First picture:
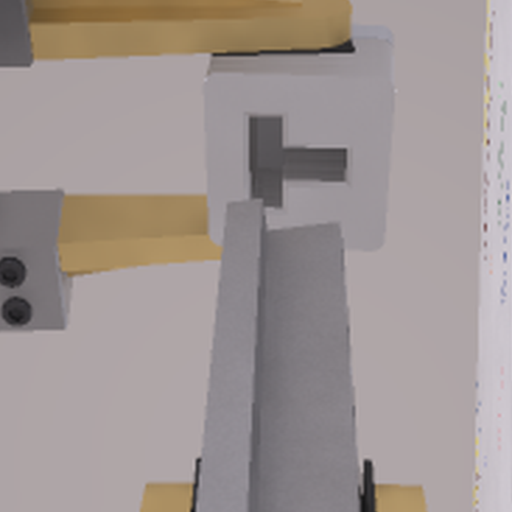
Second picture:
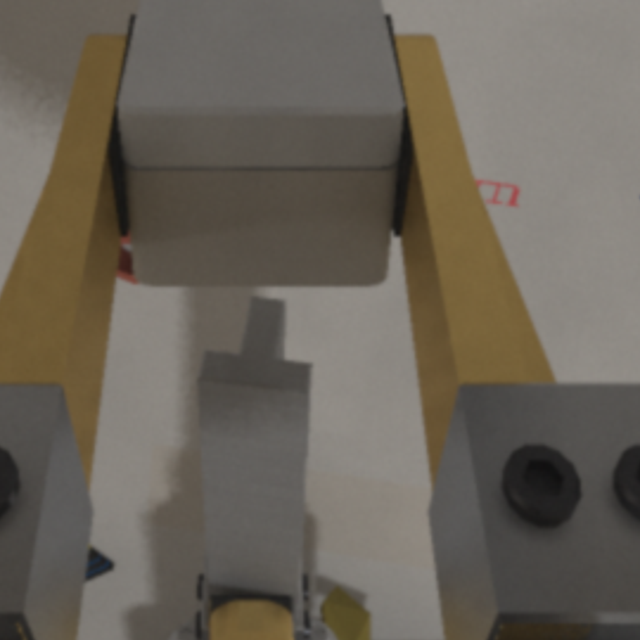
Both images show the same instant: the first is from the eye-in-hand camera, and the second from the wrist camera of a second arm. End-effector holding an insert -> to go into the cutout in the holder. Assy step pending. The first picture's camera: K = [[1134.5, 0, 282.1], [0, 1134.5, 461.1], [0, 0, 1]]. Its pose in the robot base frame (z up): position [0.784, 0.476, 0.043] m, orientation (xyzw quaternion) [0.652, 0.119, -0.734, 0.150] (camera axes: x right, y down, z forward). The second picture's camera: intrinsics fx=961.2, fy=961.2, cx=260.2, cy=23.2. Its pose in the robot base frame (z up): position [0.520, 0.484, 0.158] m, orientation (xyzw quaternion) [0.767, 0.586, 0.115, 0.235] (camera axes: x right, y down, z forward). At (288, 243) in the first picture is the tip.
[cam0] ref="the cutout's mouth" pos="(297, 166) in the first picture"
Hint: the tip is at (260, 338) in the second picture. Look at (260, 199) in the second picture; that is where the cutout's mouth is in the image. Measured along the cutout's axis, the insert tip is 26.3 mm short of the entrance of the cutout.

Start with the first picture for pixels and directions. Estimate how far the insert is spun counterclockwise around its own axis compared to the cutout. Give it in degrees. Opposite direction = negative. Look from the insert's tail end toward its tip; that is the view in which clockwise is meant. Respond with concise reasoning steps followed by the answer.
Across its tip, its midline runs from (238, 249) to (339, 237)
Matched to the cutout, that would run from (238, 242) to (339, 243)
So it's rolled about 8° counterclockwise
Answer: 8

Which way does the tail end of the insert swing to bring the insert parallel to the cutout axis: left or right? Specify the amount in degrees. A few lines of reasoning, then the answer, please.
Tip at (288, 243)
50 mm back along its center line: (287, 460)
If it were straight, that would be at (262, 458)
The difference has a component of 24.4 px right
At about 9.02 px/mm, that's 24.4 / 9.02 = 2.7 mm
Its tail end leans asin(2.7 / 50) = 3° that way, so its tip points left
Answer: left, 3 degrees
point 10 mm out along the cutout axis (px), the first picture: (294, 193)
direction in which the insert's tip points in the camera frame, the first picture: [0.01, -0.63, 0.78]
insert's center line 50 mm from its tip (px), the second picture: (259, 524)
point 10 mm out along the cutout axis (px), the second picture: (260, 255)
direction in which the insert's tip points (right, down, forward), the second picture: [0.00, -0.83, -0.56]
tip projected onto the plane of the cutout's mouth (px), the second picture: (260, 198)
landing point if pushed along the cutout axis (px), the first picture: (298, 166)
